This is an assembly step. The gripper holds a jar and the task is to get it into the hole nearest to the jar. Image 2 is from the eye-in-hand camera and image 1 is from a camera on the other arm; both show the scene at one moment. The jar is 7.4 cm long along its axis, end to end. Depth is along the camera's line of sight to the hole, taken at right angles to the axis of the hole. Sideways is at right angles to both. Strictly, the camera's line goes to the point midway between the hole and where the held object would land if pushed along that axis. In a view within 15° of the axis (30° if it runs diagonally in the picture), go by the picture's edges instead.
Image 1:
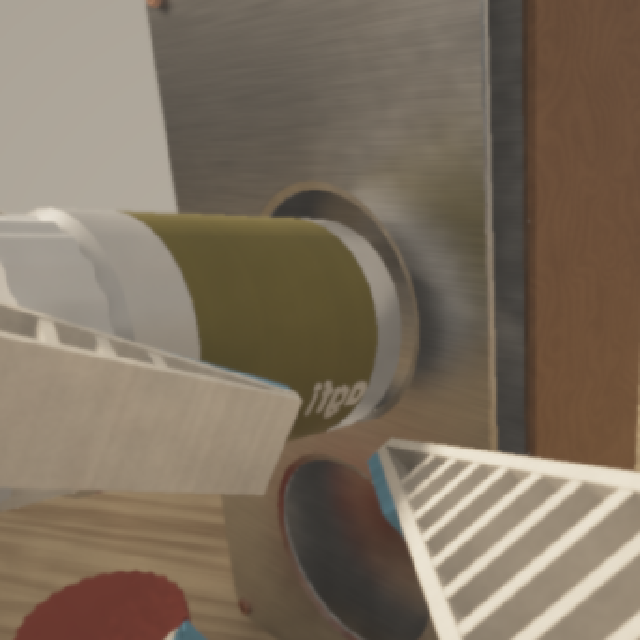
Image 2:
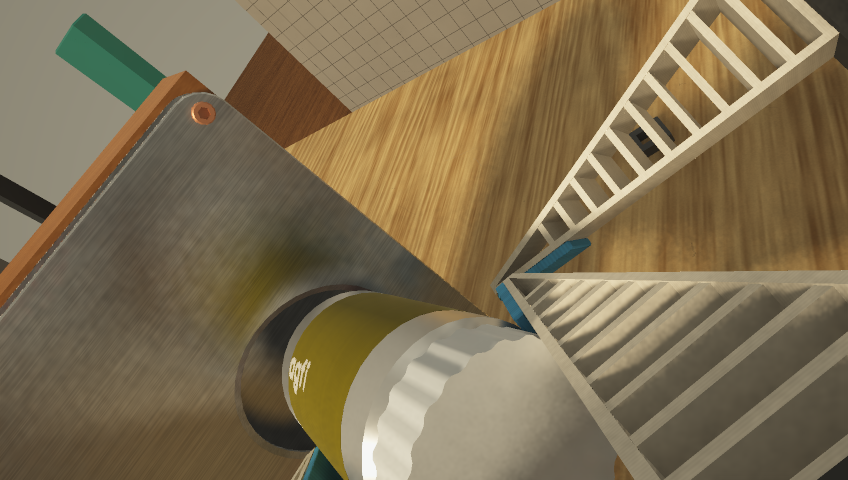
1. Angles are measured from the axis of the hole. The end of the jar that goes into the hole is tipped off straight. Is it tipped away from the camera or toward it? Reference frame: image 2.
away

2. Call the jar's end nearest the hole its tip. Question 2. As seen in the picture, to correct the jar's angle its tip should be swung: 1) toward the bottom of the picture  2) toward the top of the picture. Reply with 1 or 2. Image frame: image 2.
2

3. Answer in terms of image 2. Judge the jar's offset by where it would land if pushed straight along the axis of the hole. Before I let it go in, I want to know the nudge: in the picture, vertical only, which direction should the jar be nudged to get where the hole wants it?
Down

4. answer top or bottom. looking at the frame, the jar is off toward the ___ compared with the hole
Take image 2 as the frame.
top
